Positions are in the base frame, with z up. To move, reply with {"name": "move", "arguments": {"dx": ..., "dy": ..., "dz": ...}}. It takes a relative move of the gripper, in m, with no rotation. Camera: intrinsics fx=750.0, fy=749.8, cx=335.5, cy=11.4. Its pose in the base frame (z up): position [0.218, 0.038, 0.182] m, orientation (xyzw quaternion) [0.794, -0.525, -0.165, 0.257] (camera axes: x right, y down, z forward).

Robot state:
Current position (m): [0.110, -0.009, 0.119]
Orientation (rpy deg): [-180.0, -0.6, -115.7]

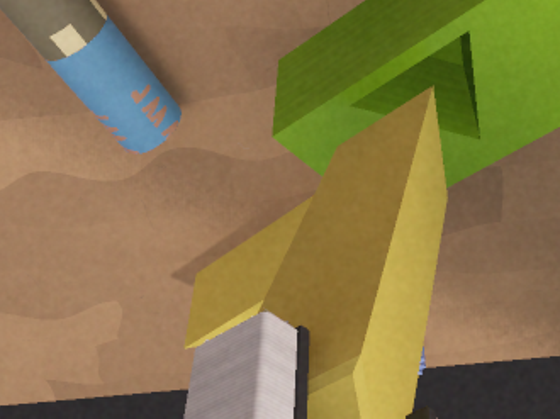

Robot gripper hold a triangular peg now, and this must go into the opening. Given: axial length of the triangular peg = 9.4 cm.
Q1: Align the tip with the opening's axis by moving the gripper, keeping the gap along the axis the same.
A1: {"name": "move", "arguments": {"dx": 0.009, "dy": -0.004, "dz": 0.000}}
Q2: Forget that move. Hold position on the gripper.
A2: {"name": "move", "arguments": {"dx": 0.000, "dy": 0.000, "dz": 0.000}}
